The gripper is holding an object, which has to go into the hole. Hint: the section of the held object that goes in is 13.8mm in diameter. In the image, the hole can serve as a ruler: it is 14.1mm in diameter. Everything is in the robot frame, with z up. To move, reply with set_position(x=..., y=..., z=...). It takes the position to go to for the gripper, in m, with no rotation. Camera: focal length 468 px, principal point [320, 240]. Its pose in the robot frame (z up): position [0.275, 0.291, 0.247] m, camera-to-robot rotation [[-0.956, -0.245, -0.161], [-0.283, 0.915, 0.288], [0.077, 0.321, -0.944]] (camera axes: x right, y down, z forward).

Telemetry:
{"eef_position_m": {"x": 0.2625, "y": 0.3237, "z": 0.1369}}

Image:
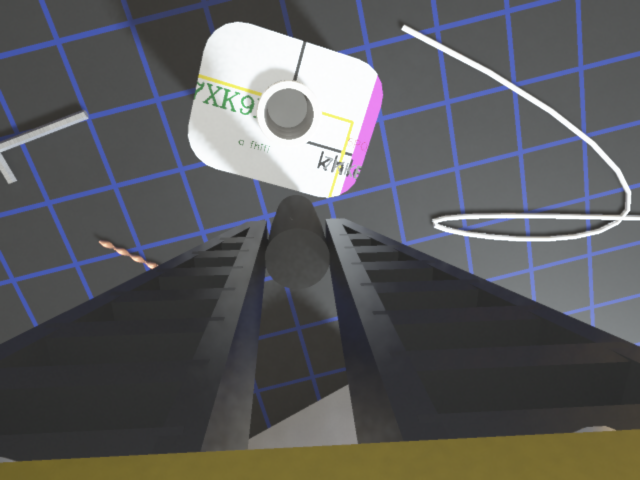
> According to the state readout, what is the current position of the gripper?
{"x": 0.2625, "y": 0.3237, "z": 0.1369}
